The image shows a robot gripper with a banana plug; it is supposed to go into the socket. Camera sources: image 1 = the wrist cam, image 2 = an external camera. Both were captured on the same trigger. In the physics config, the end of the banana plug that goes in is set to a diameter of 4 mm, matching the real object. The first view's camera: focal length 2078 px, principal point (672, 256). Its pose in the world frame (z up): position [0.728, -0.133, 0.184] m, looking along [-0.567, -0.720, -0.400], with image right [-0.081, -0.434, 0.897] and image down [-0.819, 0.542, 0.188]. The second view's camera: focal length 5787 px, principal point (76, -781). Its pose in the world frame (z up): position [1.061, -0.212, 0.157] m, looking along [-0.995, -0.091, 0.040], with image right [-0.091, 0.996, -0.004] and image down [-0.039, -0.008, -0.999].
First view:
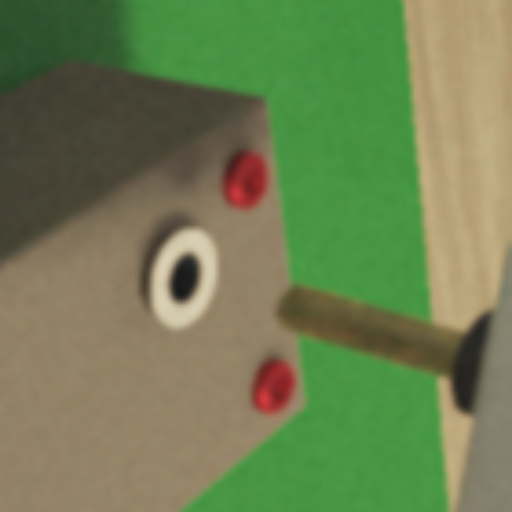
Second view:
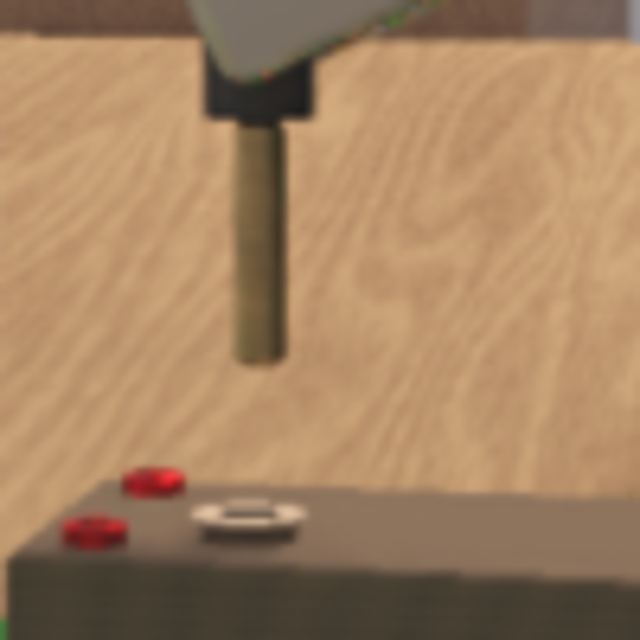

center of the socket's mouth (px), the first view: (184, 278)
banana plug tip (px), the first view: (286, 305)
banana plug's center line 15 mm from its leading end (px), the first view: (445, 352)
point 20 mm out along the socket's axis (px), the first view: (386, 326)
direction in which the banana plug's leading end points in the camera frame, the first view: [-0.90, -0.24, 0.36]
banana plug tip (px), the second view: (259, 365)
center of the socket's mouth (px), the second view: (249, 514)
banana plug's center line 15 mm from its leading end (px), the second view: (259, 159)
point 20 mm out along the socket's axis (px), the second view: (247, 241)
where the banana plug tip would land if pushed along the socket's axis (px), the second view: (260, 515)
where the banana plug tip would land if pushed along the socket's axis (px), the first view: (176, 279)
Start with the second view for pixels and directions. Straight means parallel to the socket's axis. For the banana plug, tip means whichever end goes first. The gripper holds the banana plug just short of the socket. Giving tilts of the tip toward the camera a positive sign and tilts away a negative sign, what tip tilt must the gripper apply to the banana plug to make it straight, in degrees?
-3°
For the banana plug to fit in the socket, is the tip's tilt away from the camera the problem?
No
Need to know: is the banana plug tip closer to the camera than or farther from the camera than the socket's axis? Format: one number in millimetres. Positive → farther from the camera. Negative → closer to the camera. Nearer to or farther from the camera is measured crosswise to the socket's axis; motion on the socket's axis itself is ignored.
-0.6
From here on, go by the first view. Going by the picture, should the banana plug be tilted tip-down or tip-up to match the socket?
tip-down
